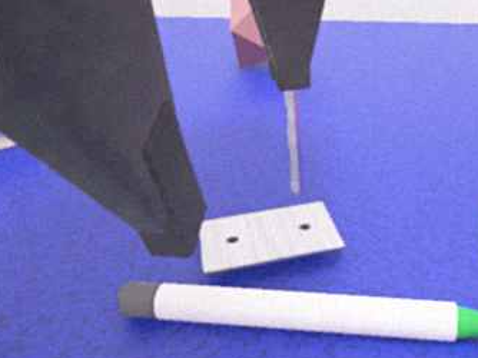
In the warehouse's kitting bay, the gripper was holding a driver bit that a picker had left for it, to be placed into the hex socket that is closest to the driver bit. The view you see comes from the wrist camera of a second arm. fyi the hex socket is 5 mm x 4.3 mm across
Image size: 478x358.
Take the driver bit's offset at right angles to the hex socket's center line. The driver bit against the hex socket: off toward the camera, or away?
toward the camera
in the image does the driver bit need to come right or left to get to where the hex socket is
right
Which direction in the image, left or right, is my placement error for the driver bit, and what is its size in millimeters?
Left, 2 mm
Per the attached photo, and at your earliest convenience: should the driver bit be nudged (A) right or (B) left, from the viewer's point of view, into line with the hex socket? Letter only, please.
A
